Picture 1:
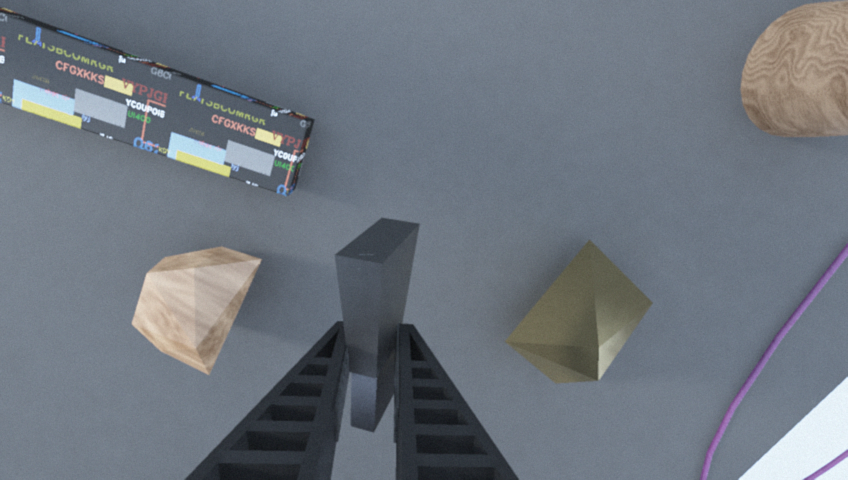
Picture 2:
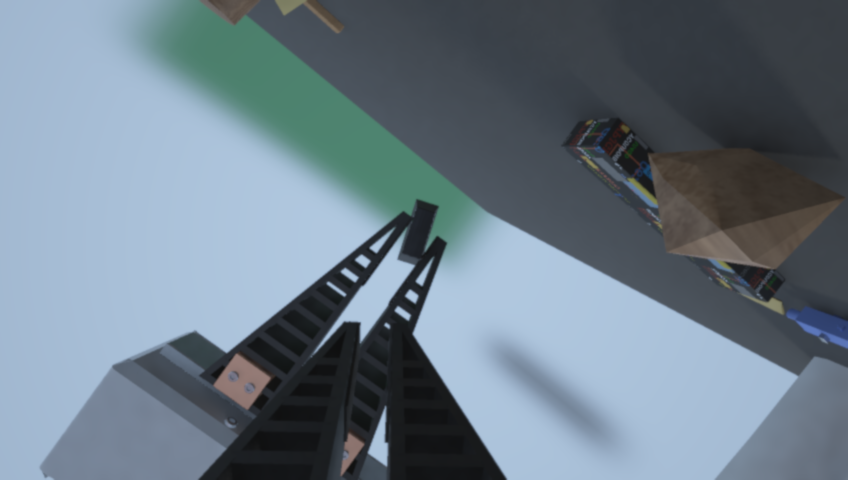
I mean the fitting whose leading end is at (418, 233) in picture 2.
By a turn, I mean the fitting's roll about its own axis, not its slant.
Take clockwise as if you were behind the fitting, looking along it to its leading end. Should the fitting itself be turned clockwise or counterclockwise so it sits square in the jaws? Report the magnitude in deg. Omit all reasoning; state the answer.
counterclockwise, 18.3 degrees
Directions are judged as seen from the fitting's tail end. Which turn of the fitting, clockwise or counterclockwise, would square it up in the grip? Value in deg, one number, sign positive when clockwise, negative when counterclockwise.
-18.3
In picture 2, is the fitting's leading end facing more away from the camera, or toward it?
toward
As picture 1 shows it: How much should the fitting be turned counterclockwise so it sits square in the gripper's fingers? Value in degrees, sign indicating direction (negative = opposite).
18.3
